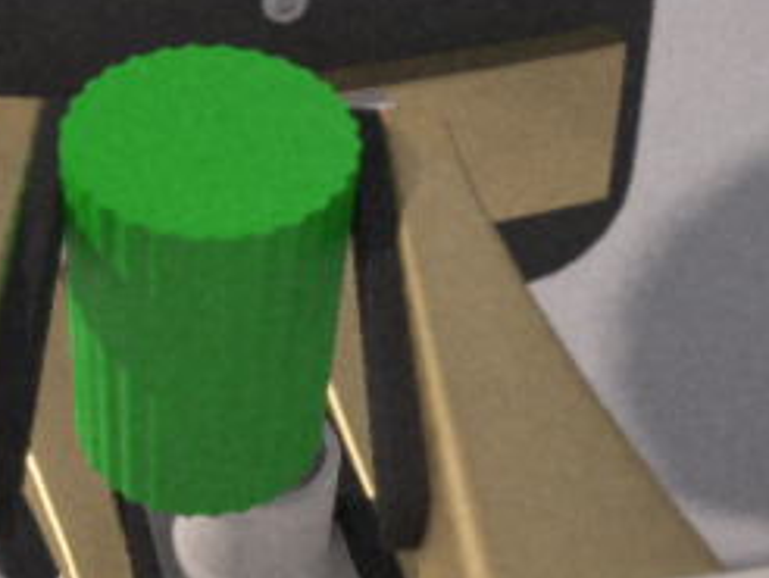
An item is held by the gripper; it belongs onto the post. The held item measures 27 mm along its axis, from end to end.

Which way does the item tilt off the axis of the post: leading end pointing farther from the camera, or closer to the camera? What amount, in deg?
farther, 3 degrees
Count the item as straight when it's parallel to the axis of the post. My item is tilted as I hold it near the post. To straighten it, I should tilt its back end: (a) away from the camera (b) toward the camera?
a
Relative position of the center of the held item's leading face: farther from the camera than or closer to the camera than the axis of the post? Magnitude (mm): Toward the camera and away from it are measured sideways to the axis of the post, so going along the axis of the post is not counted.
closer, 0.7 mm
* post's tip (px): [261, 449]
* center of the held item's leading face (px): [199, 419]
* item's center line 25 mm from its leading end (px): [209, 164]
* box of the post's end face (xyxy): [183, 393, 340, 509]
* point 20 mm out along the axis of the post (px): [276, 255]
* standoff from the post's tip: 4.0 mm
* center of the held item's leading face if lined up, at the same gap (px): [264, 415]
